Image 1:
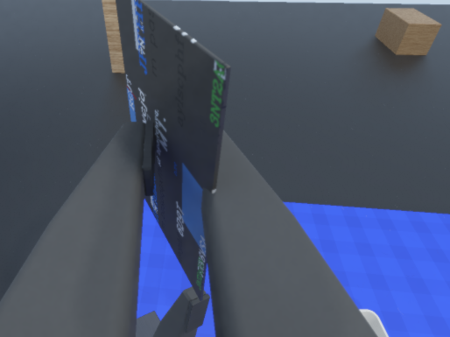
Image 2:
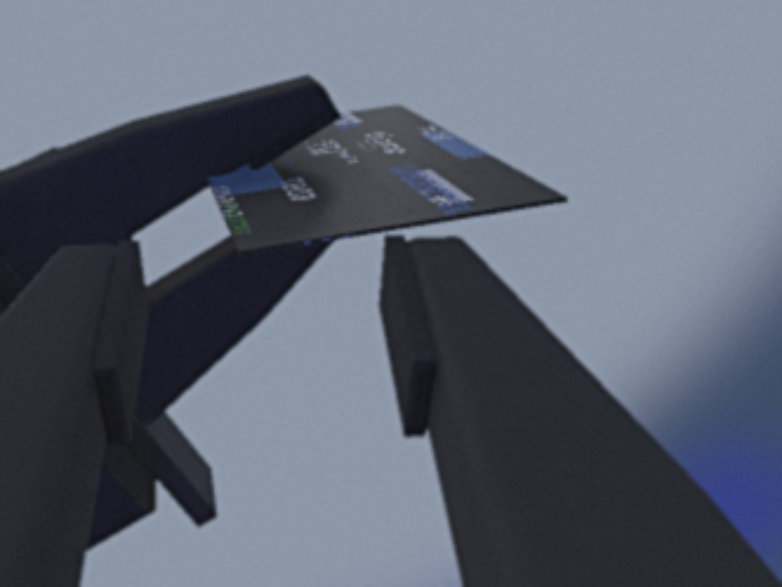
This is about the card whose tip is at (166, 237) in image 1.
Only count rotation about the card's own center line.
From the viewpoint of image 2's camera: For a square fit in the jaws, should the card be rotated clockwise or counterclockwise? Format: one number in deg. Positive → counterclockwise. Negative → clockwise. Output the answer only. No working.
25
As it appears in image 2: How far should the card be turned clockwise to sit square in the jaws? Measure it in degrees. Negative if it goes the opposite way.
-25
